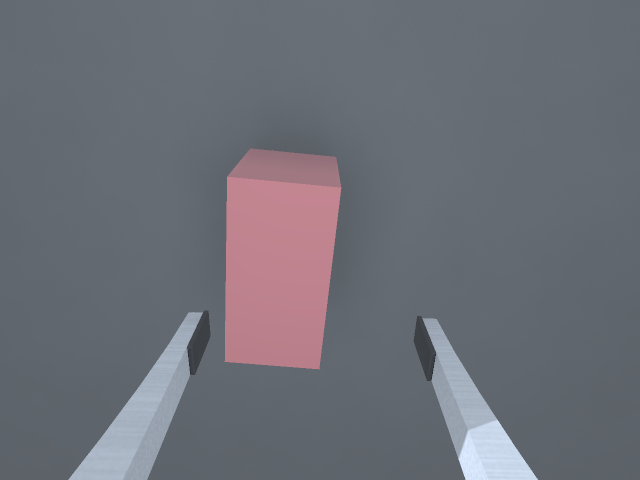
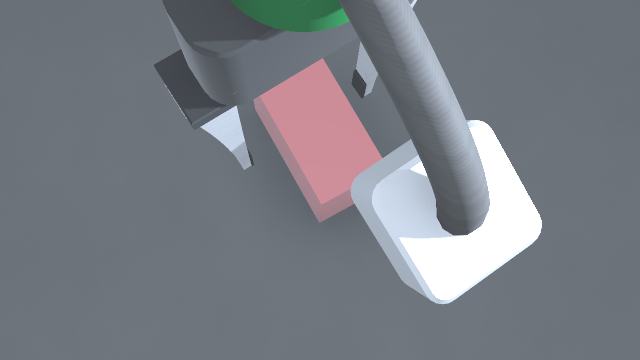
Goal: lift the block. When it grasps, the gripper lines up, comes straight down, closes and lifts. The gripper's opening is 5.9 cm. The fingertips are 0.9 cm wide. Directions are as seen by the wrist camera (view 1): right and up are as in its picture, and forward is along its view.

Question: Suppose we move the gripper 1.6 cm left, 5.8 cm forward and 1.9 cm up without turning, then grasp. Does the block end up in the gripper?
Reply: Yes

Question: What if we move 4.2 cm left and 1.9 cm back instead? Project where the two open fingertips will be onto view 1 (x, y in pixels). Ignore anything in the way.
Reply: (16, 338) and (261, 345)

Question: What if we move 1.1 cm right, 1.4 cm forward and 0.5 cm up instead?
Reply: (254, 297) and (437, 302)
